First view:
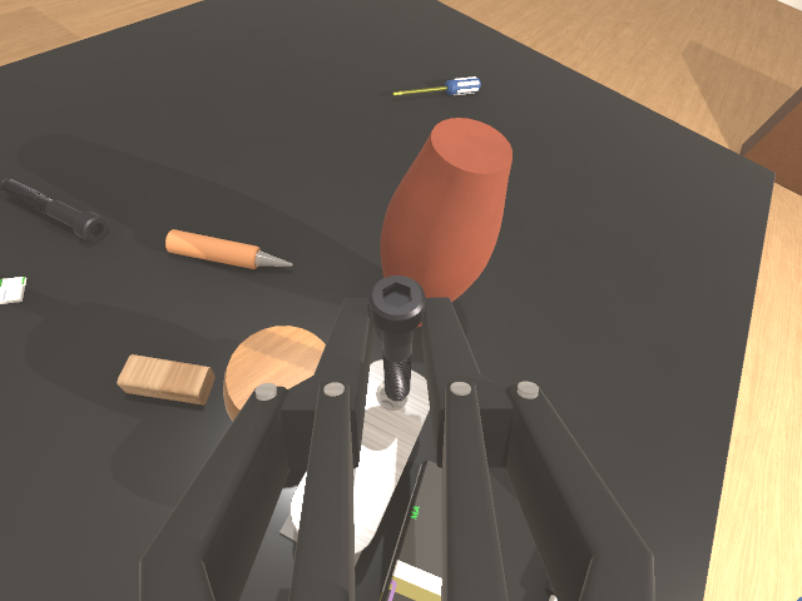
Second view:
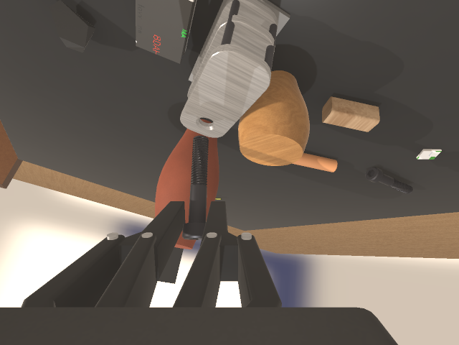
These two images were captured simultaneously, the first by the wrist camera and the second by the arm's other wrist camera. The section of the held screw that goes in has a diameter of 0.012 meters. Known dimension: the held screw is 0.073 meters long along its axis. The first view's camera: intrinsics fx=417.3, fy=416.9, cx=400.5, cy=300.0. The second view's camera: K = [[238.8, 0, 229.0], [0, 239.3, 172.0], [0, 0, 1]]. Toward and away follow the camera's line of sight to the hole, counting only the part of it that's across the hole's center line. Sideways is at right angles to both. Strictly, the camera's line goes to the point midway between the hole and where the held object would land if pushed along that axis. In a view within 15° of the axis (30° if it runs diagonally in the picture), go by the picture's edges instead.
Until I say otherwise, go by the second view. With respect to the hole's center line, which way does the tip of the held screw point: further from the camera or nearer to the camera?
nearer
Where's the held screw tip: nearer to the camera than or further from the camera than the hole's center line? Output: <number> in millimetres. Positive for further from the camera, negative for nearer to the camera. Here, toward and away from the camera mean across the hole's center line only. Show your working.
The second view: tip at [200, 138], hole at [205, 124]
The first view: tip at [397, 390], hole at [392, 394]
Let g be the gap along the axis, d the offset away from the second view's camera, and s the offset to the right in the second view
s ≈ -0.7 mm
In the second view it looks 11.7 mm out along the axis: 0.83 g + 0.55 d = 11.7
In the first view it looks 3.0 mm out along the axis: 0.37 g + 0.92 d - 0.16 s = 3.0
Solving: g = 16.4 mm, d = -3.4 mm
Answer: -3.4
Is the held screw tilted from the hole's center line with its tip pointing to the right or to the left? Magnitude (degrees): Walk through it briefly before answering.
Tip at [200, 138]
50 mm back along its center line: [197, 204]
If it were straight, that would be at [184, 201]
The difference has a component of 13.5 px to the right
At about 1.48 px/mm, that's 13.5 / 1.48 = 9.1 mm
Its tail end leans asin(9.1 / 50) = 10° that way, so its tip points to the left
Answer: 10 deg left
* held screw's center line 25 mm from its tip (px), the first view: [397, 364]
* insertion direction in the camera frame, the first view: [-0.18, 0.53, 0.83]
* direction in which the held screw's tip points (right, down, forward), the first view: [0.00, 0.60, 0.80]
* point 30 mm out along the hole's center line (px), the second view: [197, 156]
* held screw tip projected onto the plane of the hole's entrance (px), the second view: [205, 121]
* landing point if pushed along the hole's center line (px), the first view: [392, 401]
